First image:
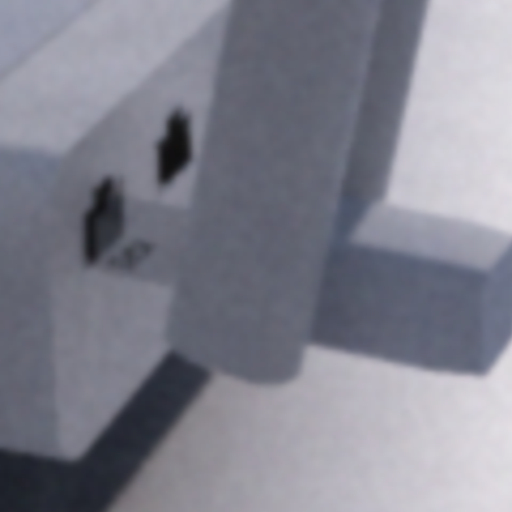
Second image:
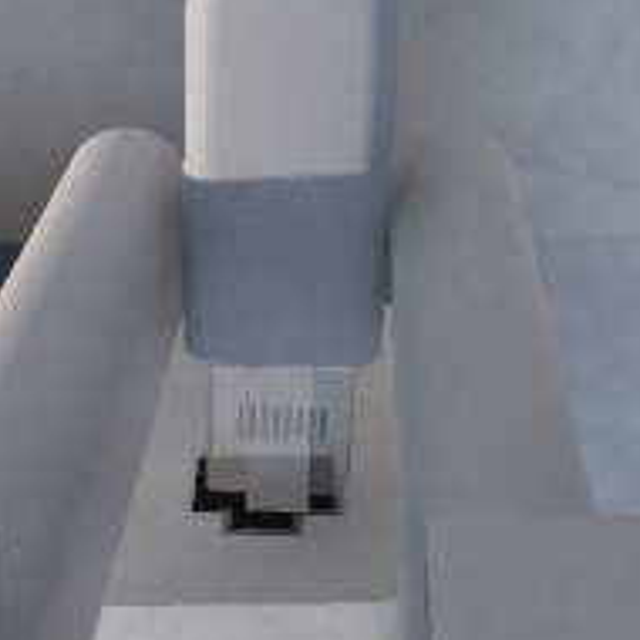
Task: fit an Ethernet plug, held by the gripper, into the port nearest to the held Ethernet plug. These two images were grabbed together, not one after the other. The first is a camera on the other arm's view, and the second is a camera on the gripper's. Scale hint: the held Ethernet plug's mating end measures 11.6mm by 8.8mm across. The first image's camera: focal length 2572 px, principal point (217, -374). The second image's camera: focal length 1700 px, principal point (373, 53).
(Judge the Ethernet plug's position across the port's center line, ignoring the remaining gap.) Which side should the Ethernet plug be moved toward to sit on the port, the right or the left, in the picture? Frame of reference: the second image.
left
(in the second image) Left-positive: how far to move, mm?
1.3 mm
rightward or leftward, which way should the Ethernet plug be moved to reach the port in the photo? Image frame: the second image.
leftward
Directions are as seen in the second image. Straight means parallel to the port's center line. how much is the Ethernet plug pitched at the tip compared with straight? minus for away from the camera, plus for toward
+2°
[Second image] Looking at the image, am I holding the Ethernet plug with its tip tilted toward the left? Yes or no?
Yes
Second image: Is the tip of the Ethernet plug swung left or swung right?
It's swung left.
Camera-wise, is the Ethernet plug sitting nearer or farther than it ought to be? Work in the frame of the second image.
nearer
